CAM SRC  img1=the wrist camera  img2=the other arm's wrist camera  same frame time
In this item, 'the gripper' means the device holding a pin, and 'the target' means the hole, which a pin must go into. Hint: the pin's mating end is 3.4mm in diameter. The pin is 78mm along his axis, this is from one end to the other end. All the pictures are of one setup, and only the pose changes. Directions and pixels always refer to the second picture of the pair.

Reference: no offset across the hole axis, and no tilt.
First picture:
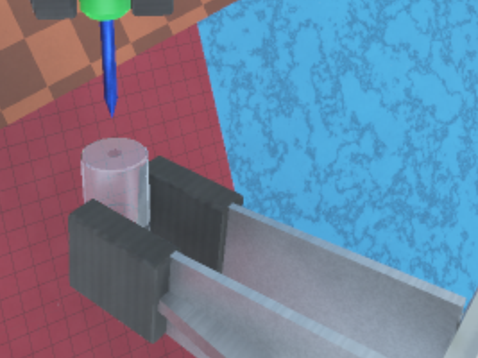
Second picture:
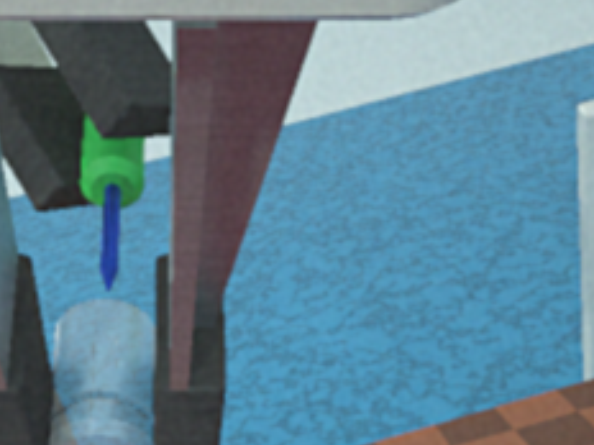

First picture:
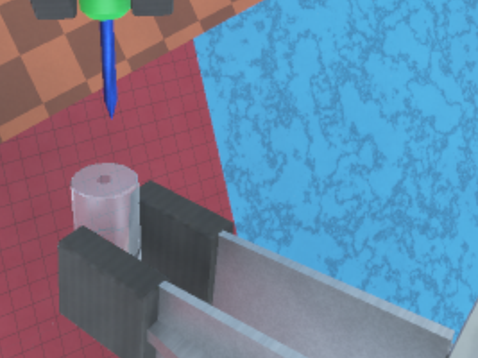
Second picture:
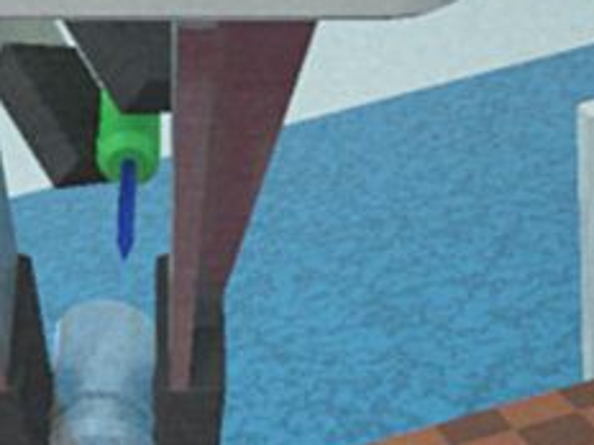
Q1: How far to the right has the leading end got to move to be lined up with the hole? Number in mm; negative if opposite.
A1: -2.6

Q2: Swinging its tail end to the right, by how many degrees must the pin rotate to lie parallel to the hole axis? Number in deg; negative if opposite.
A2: -1

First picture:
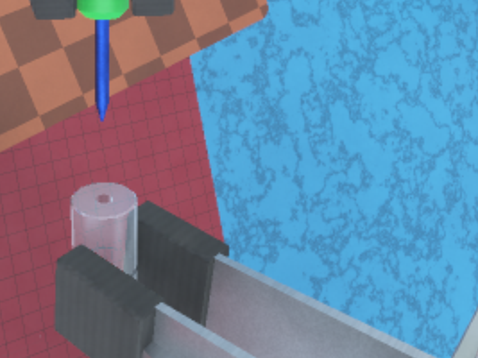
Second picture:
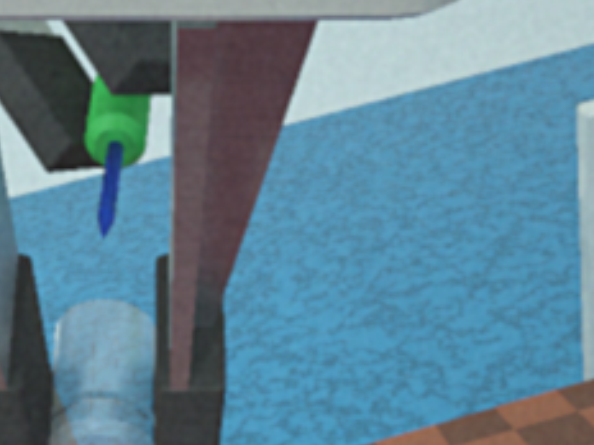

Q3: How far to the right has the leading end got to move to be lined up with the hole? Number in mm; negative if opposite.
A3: 1.3

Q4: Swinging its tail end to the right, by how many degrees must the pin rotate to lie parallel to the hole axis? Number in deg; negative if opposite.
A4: -3

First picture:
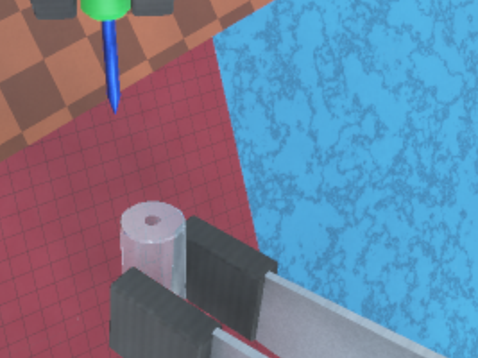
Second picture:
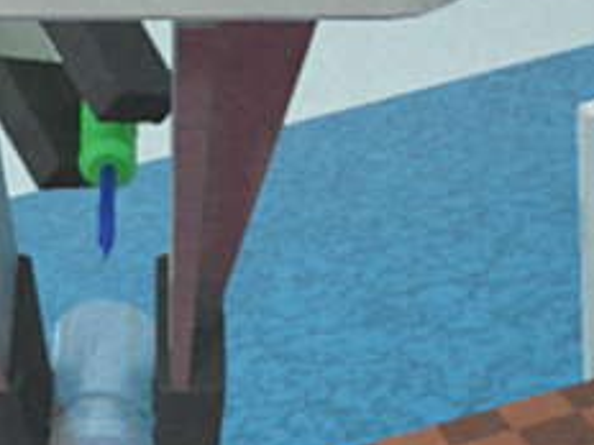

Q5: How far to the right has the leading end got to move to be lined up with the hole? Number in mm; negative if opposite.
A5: 0.7

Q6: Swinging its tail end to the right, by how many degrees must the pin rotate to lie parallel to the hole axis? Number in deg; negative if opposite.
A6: 1
